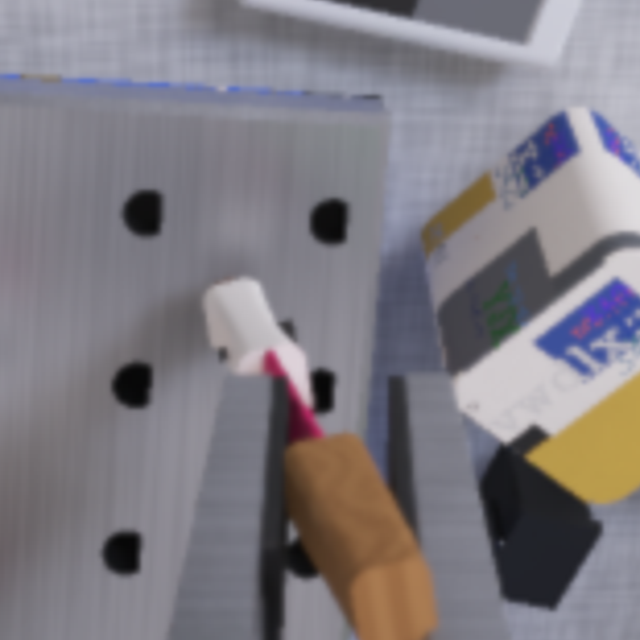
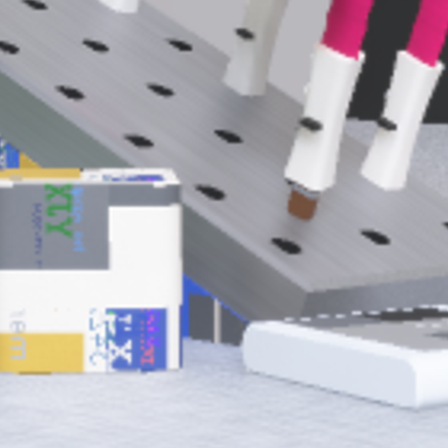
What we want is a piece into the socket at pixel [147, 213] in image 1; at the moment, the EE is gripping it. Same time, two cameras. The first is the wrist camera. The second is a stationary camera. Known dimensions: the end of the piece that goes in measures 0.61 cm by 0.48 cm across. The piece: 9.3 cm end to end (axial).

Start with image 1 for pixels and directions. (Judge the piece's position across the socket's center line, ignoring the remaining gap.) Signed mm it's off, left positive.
-10.8 mm

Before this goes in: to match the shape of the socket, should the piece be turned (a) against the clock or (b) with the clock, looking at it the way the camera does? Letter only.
b

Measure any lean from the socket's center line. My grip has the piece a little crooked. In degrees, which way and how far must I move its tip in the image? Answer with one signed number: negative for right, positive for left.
-7°

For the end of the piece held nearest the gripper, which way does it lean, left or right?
right

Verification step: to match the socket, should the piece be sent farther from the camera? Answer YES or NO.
NO

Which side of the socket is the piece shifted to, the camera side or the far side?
The far side, 12.4 mm.
